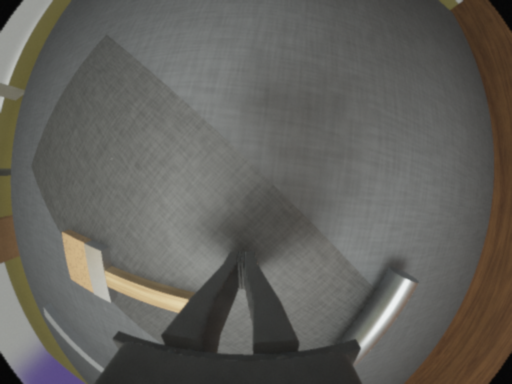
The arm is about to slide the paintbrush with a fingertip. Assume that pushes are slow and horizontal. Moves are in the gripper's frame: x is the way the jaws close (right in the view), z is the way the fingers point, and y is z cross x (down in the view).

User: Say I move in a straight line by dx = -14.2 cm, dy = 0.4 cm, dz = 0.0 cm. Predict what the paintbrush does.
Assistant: It slides, and turns counterclockwise by about 10° (seen from above).

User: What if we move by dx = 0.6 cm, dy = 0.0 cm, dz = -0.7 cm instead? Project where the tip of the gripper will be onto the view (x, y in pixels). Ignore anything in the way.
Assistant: (251, 268)

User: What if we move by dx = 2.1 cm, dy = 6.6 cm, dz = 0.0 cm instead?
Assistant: (270, 326)
